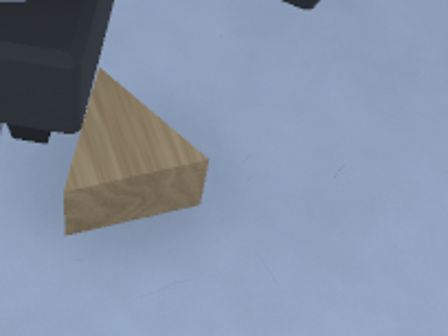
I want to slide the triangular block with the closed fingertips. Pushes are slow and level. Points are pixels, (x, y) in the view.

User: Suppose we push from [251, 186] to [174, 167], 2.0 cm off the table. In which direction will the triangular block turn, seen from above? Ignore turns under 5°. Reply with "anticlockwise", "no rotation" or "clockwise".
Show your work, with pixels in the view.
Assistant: In the view, it goes mostly left.
The center of mass is at [122, 161]. Projected to the push's height, it's at [122, 154].
The push's line passes through the center of mass.
Pushing left, through the center of mass, slides it with almost no turn.
Answer: no rotation
